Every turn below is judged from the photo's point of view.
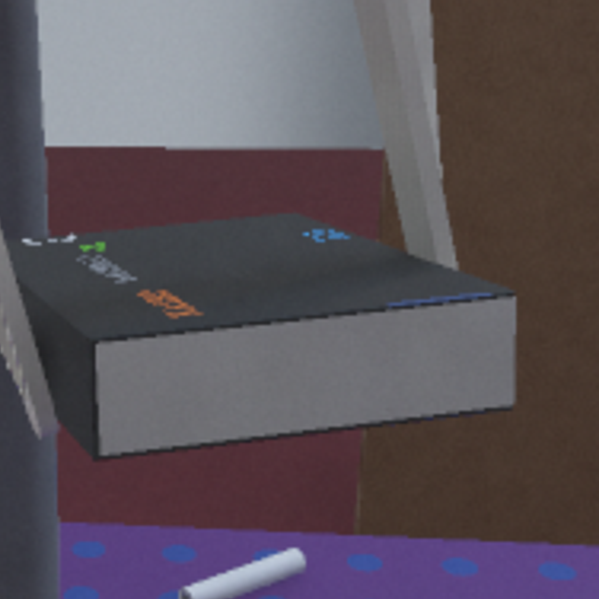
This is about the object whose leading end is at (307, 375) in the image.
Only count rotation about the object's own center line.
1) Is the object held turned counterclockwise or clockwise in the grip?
clockwise
